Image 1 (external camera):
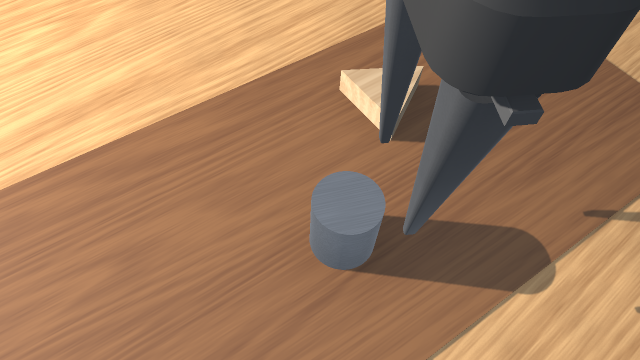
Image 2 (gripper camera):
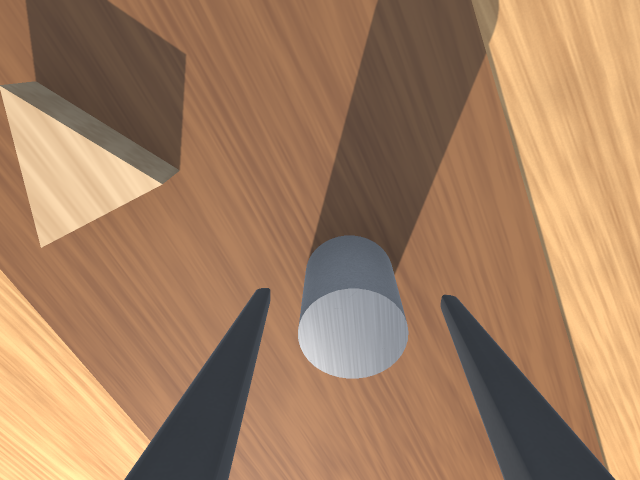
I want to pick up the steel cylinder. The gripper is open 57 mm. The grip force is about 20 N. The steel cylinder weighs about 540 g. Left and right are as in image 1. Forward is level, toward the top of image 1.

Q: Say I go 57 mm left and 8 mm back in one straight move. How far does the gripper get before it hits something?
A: All the way
